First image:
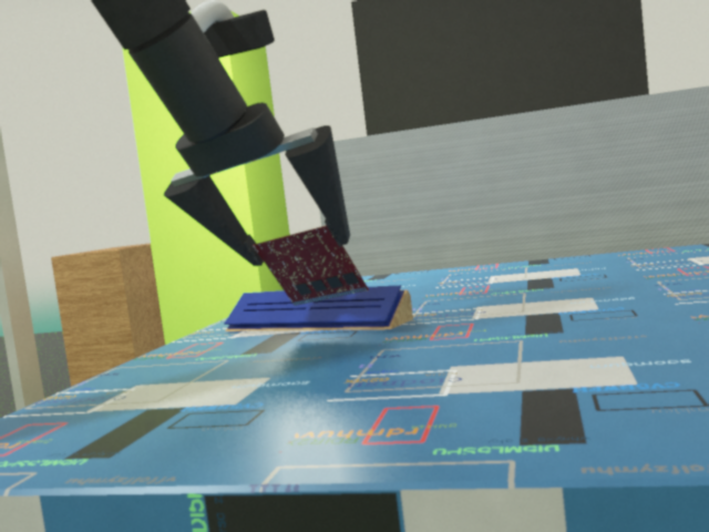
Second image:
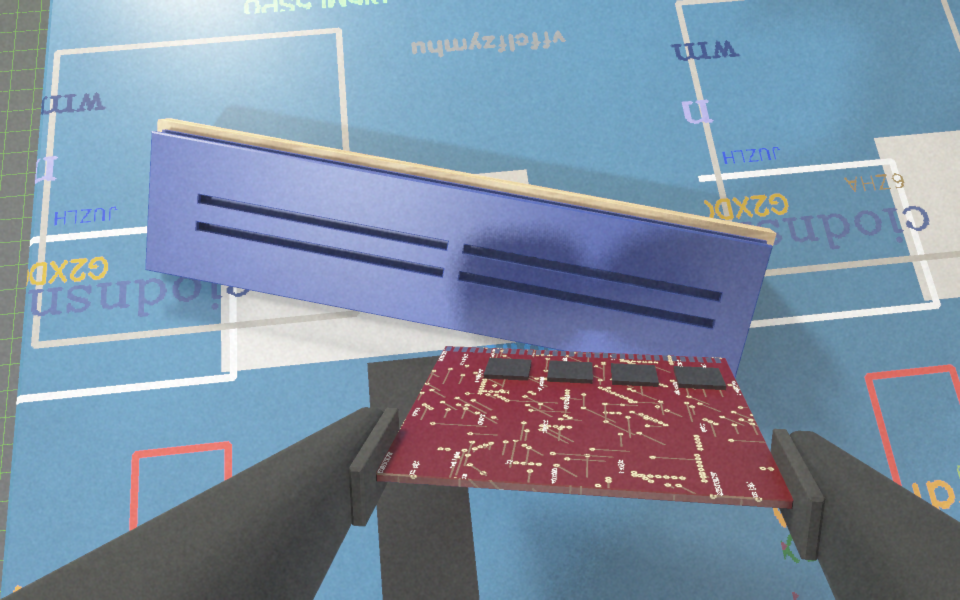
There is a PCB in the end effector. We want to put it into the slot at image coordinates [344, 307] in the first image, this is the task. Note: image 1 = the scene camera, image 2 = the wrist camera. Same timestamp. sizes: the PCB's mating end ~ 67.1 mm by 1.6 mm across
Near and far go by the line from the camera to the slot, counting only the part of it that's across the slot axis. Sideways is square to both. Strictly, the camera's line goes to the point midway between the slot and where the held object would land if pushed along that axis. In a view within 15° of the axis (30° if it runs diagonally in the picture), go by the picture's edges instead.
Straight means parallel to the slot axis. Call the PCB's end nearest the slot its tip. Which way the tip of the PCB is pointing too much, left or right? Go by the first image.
It points too much to the right.

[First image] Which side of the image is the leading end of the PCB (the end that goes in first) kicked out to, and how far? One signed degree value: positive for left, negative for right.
-1.7°

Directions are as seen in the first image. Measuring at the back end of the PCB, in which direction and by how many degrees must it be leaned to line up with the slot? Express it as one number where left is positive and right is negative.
-1.7°

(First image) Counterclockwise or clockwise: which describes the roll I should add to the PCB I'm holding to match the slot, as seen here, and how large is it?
Clockwise, 9.8°.

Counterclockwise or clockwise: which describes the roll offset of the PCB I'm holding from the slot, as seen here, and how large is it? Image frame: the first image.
Counterclockwise, 9.8°.

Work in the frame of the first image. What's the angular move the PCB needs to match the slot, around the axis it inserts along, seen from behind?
9.8 degrees clockwise

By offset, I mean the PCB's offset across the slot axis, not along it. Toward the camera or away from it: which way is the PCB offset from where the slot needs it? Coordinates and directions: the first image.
Toward

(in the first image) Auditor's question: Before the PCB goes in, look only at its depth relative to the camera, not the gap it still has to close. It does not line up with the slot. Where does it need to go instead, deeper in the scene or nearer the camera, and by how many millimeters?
Deeper in the scene, 6.4 mm

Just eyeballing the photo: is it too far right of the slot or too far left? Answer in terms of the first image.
It's too far left.
